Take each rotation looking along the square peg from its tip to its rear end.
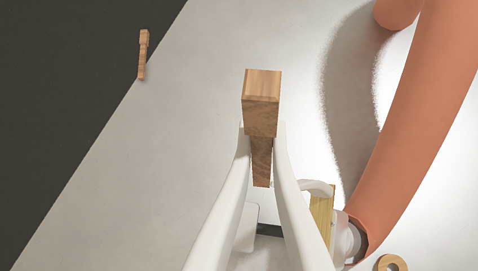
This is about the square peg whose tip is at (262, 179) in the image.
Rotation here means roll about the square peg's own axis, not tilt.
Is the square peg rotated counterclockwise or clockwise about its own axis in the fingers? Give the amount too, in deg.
counterclockwise, 4.6°
